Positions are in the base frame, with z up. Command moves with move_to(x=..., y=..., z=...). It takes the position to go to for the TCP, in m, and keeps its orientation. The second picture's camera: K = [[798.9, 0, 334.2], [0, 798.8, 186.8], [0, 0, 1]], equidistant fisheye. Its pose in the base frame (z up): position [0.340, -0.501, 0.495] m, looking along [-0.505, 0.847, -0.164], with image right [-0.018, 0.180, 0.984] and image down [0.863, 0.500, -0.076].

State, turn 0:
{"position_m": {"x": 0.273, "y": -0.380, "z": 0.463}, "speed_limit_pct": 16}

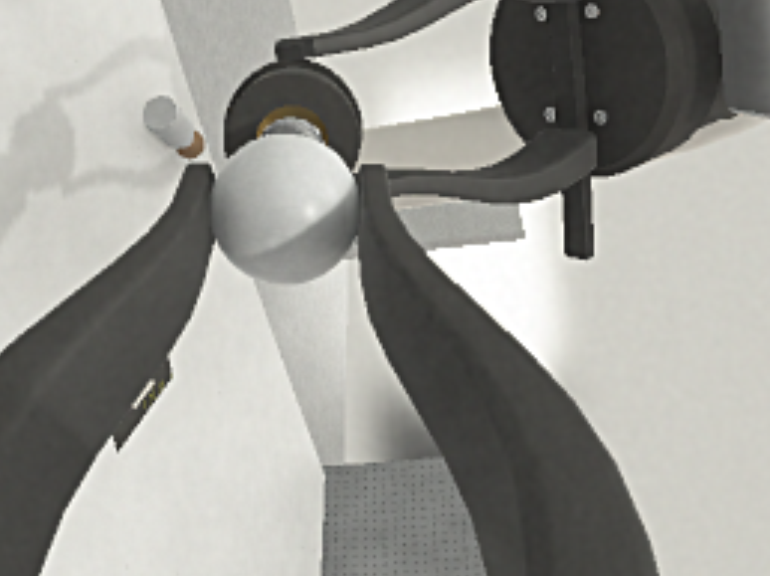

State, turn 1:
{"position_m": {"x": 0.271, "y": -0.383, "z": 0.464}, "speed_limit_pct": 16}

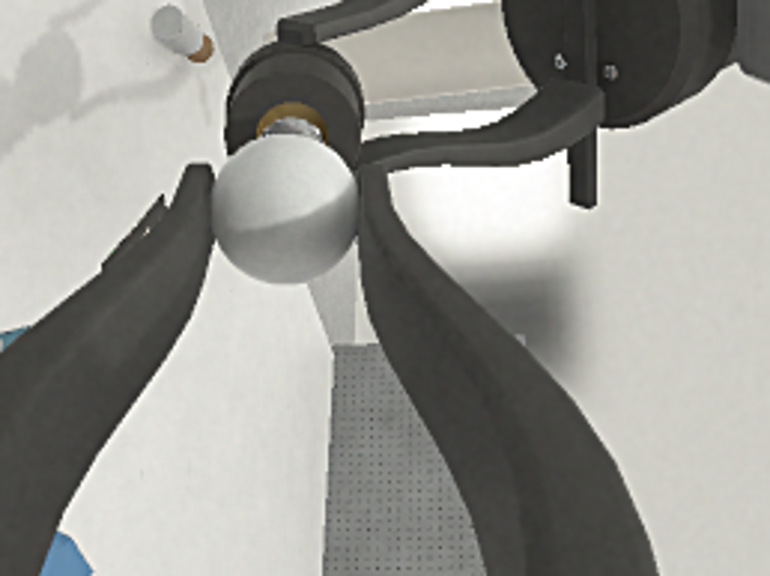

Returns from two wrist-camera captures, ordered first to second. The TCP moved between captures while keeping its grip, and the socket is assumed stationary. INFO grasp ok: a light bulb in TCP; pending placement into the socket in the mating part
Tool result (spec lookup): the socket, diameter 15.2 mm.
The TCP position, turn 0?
{"x": 0.273, "y": -0.380, "z": 0.463}
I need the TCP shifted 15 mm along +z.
move_to(x=0.271, y=-0.383, z=0.479)
